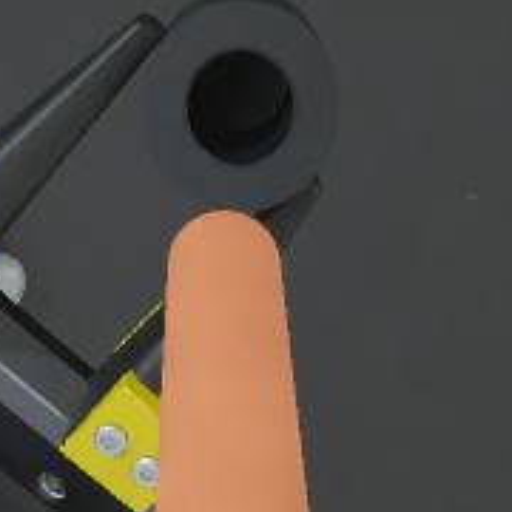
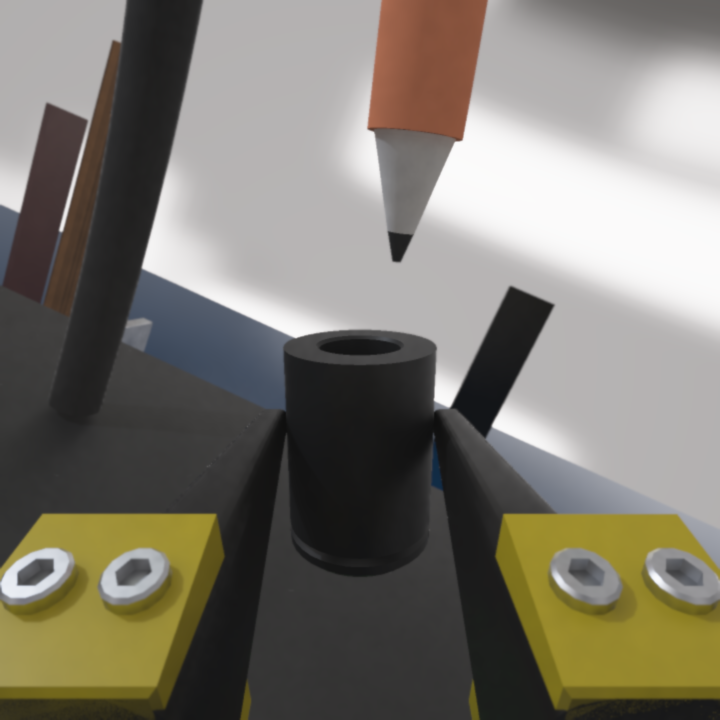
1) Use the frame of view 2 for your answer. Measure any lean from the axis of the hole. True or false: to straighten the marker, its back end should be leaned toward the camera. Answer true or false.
false
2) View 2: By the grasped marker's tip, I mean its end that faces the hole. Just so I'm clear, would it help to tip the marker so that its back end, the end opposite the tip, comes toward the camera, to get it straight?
No
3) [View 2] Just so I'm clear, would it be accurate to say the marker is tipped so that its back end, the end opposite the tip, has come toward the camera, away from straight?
Yes
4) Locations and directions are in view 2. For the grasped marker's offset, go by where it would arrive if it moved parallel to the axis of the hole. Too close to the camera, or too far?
Too close.
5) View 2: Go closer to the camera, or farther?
Farther.
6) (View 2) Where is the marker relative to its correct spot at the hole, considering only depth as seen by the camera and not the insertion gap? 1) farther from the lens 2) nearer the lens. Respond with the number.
2
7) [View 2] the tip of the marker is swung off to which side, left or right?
left
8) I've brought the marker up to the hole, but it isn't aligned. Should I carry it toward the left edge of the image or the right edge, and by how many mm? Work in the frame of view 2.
The left edge, 6 mm
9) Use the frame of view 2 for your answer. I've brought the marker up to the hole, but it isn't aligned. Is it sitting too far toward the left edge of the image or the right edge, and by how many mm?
The right edge, 6 mm
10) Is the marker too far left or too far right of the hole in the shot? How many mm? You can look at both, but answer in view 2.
Right, 6 mm
